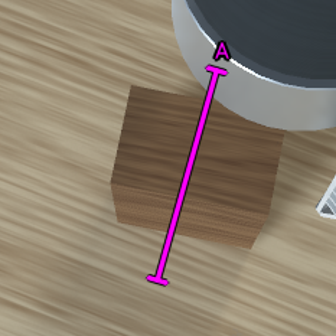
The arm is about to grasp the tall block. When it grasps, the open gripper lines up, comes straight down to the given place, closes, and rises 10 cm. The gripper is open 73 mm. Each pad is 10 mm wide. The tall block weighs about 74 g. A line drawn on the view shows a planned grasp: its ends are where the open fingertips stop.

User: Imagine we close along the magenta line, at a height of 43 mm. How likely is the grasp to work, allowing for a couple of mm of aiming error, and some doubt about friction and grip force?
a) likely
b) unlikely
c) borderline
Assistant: a
